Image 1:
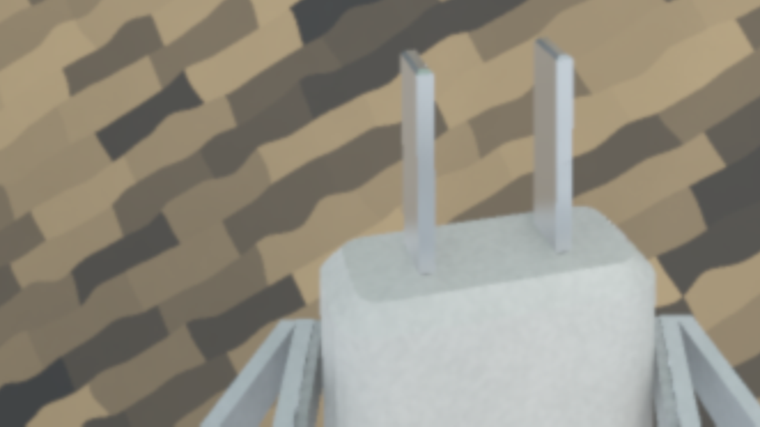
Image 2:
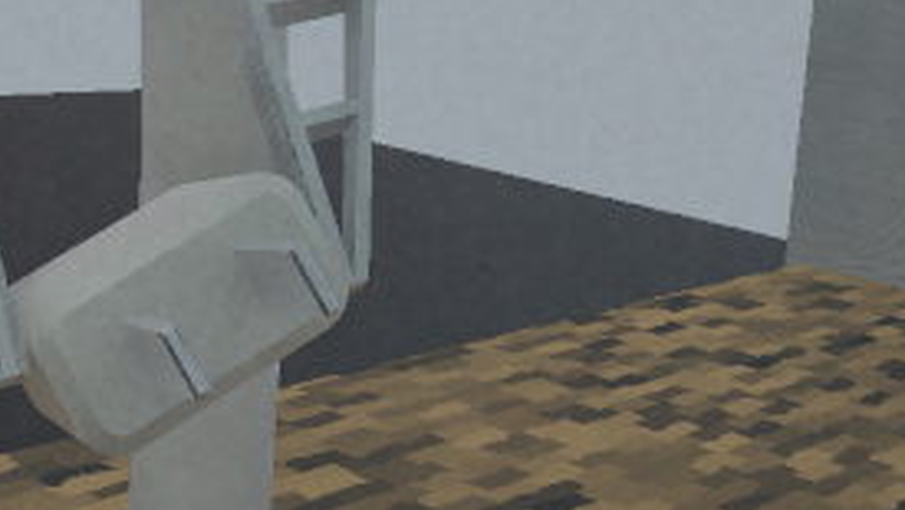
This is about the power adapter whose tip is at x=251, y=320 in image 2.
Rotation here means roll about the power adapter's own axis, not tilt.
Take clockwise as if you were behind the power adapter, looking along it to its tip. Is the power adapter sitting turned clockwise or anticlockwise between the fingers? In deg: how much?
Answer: Clockwise, 16°
